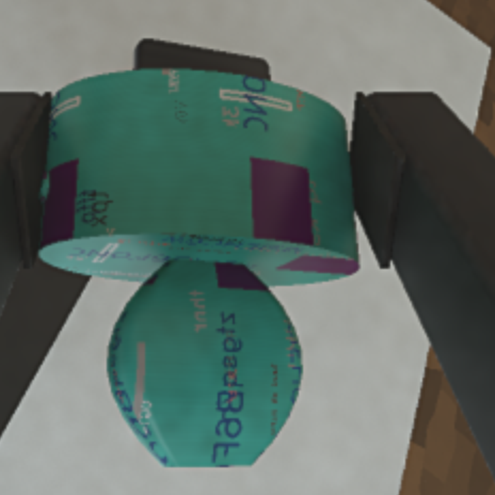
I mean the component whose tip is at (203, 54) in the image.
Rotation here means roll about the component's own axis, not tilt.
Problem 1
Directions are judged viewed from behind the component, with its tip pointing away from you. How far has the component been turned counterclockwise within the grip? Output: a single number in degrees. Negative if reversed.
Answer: -19
